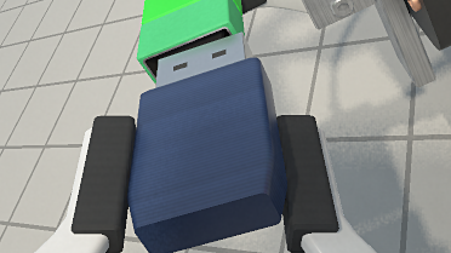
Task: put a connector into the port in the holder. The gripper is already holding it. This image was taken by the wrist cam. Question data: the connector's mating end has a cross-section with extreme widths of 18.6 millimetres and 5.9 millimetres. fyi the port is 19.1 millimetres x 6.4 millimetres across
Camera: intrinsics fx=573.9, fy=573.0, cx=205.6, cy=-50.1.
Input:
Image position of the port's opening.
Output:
(191, 55)
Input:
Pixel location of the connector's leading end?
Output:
(204, 55)
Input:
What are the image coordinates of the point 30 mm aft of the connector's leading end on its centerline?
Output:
(206, 174)
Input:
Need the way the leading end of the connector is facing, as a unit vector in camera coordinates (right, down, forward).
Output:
[-0.01, -0.47, 0.88]
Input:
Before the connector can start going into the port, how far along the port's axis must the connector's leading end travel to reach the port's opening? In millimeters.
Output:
1.4 mm
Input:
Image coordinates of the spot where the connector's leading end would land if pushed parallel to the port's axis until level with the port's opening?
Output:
(204, 51)
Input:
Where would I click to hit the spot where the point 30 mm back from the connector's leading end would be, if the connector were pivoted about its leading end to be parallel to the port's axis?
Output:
(206, 179)
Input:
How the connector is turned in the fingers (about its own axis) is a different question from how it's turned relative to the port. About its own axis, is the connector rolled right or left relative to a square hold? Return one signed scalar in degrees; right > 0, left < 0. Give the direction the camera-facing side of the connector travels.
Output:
-21.9
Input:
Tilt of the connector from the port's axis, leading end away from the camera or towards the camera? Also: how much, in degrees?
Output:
away, 2.2°
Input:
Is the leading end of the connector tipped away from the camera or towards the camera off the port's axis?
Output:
away
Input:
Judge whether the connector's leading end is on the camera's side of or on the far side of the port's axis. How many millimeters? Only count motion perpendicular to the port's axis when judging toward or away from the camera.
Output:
camera's side, 0.9 mm
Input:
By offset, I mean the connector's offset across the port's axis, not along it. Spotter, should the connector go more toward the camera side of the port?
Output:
No
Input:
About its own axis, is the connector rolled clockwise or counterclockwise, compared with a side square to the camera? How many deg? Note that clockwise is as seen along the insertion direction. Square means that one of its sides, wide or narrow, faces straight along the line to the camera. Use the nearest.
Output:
counterclockwise, 21.4°
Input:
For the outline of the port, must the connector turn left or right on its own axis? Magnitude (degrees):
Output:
left, 4.8°
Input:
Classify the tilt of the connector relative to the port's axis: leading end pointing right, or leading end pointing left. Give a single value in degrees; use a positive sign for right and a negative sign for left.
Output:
0.0
